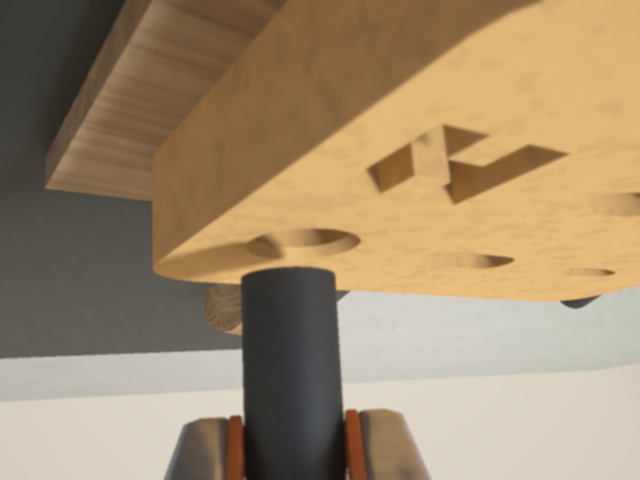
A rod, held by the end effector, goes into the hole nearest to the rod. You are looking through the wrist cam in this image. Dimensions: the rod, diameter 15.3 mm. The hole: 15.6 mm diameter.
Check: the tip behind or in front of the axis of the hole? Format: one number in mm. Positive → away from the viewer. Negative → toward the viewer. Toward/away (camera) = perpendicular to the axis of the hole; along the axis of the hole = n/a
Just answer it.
0
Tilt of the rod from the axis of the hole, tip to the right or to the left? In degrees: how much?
0.6° right
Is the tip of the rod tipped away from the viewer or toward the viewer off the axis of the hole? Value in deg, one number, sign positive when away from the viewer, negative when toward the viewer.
0.0
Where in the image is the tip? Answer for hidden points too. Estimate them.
(288, 277)
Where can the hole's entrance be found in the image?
(303, 245)
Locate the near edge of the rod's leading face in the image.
(287, 266)
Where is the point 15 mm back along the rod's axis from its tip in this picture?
(292, 371)
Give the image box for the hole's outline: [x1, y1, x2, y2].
[255, 231, 350, 256]
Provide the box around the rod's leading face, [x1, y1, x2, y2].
[240, 266, 335, 287]
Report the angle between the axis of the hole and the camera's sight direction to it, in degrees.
74.9
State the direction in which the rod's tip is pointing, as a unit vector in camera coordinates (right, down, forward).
[-0.05, -0.96, 0.27]
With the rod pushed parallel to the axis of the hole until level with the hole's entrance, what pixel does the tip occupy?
(286, 245)
